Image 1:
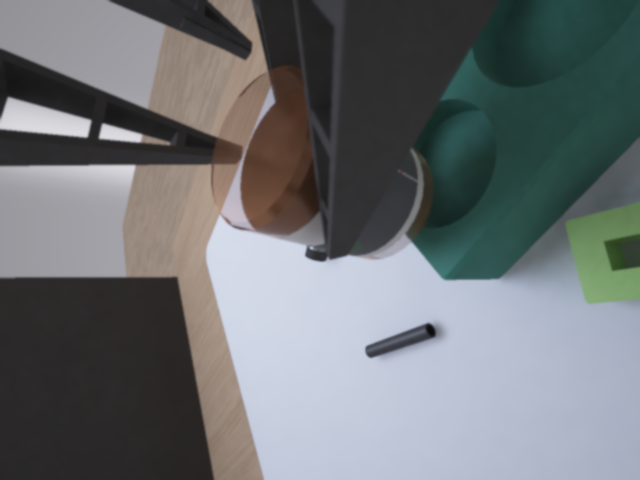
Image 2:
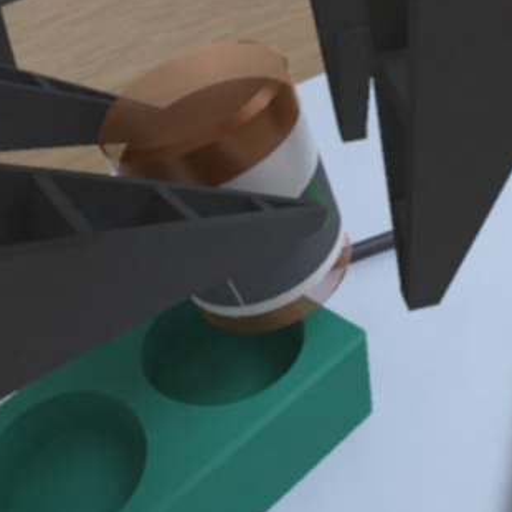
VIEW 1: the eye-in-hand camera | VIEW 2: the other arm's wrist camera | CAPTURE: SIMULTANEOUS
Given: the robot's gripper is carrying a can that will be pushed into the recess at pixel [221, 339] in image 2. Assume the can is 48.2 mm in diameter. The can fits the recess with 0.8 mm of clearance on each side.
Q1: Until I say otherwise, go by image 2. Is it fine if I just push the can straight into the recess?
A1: Not yet. Tilt the can's back end 12° right and 4° to the far side, pivoting on its leading end. Move the can 19.5 mm left and 9.5 mm to the near side. Then guide it straight in.
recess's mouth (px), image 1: (434, 164)
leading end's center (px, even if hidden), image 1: (379, 201)
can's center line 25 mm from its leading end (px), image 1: (340, 184)
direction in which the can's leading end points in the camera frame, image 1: [0.68, 0.18, 0.71]
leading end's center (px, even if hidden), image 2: (272, 270)
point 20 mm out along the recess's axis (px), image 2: (206, 287)
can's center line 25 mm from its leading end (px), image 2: (242, 208)
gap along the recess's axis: 12.9 mm
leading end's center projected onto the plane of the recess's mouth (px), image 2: (279, 302)
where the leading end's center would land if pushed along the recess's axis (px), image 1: (401, 205)

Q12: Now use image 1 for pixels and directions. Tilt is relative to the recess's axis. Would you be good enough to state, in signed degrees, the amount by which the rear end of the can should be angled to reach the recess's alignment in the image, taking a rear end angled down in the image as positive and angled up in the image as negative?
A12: +10°

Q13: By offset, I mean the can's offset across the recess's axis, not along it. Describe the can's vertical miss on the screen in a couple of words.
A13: Too far down
